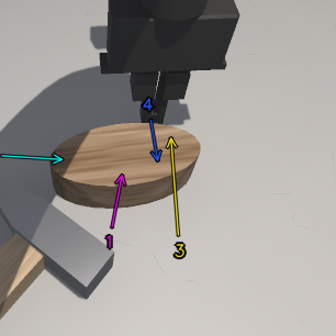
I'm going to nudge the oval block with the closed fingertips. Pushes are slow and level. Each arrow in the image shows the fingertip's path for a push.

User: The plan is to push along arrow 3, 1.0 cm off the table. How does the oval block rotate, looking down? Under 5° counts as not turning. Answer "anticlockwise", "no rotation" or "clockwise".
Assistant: anticlockwise
